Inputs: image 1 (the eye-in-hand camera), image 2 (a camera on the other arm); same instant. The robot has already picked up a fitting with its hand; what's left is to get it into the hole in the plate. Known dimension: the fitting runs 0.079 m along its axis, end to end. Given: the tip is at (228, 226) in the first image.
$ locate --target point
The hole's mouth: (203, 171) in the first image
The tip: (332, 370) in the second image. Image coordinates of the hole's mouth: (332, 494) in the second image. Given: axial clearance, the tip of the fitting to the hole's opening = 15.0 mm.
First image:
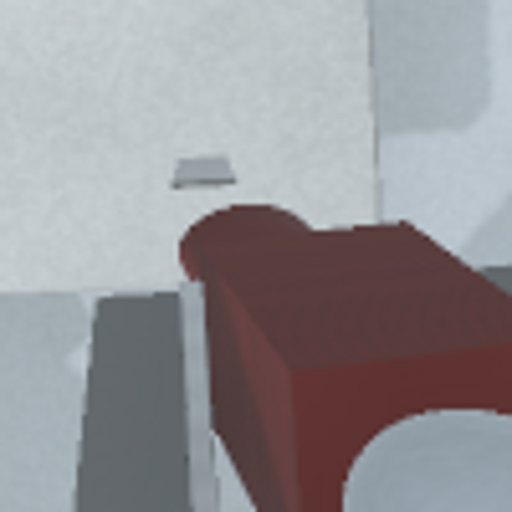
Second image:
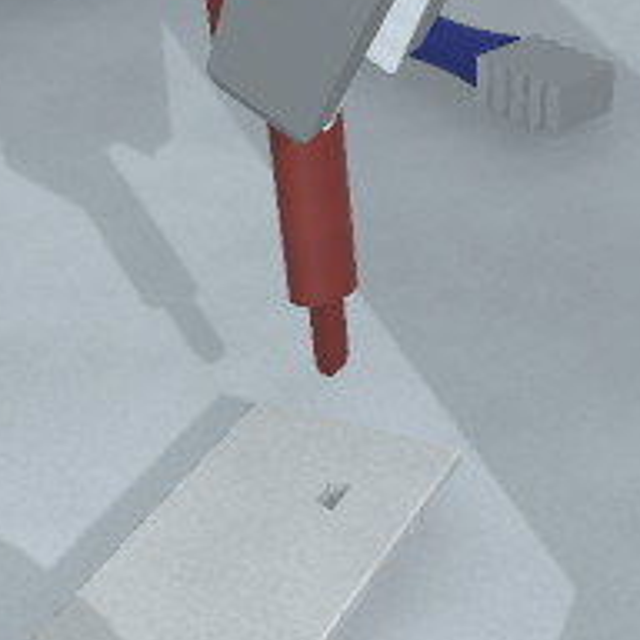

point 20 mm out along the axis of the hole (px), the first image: (208, 250)
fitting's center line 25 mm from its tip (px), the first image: (287, 297)
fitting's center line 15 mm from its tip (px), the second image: (316, 228)
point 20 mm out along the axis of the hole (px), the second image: (323, 335)
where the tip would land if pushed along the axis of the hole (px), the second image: (338, 486)
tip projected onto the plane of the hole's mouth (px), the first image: (222, 170)
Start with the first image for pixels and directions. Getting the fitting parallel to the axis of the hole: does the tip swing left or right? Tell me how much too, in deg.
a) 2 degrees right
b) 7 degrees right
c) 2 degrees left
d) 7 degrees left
b
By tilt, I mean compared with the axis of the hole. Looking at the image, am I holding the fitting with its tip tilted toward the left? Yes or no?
Yes
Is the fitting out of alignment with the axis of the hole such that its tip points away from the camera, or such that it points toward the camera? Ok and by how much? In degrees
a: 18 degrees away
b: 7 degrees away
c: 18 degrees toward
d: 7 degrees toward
b
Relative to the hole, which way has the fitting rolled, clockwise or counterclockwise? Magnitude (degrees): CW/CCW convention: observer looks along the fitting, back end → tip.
0 degrees
